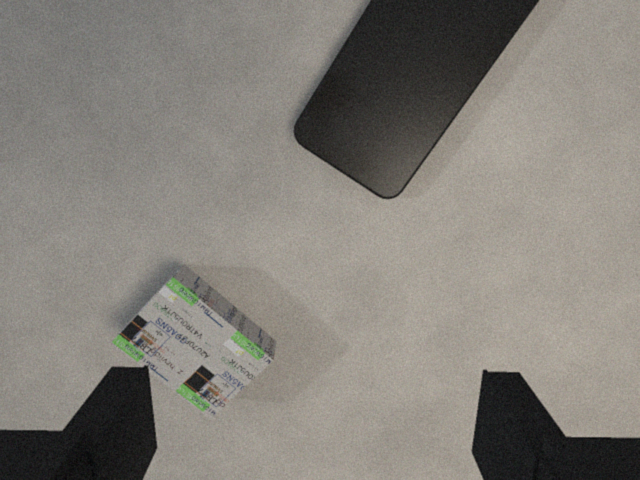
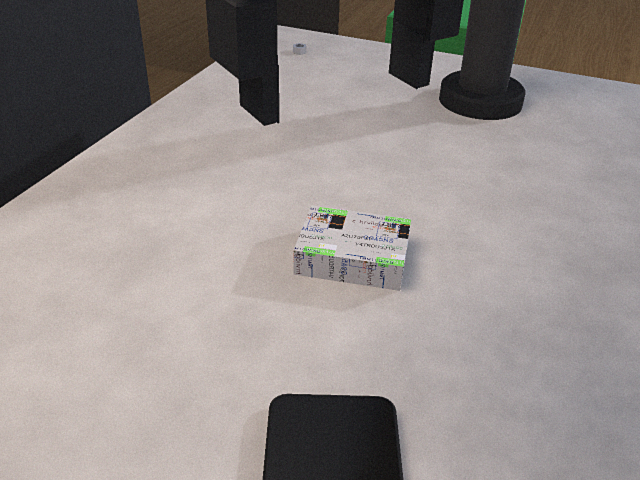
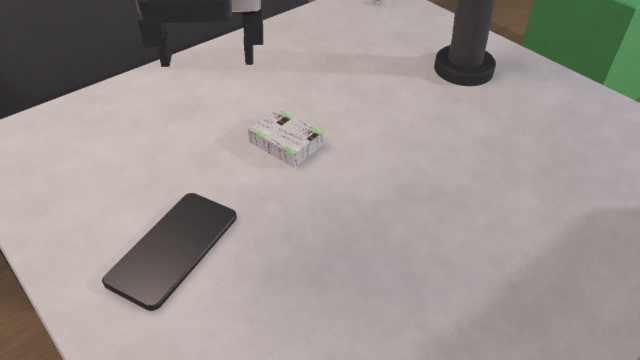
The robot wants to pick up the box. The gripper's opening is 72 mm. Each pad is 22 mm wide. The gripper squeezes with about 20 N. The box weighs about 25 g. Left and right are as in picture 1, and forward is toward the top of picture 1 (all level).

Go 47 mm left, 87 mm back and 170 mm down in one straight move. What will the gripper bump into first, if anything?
The box
